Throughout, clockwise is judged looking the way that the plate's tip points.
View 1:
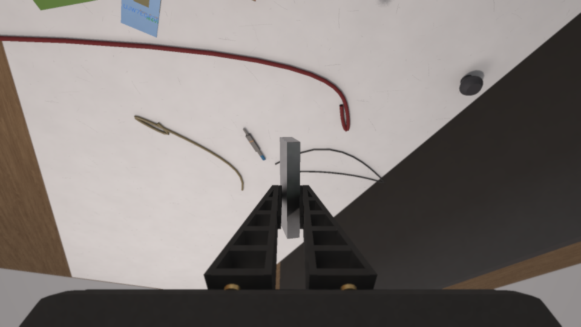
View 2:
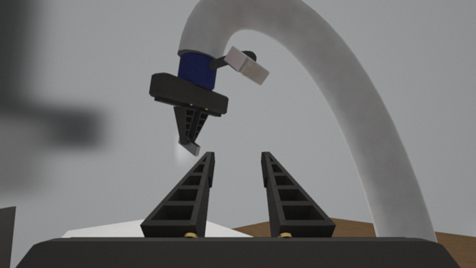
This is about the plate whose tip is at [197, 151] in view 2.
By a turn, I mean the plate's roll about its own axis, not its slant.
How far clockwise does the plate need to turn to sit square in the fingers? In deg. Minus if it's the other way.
-13
